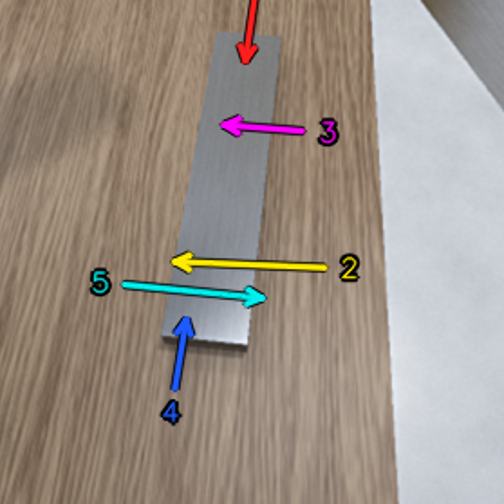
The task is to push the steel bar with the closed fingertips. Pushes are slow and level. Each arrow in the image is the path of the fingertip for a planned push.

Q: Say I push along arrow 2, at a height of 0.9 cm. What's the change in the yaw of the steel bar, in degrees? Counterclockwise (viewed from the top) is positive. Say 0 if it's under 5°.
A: -24
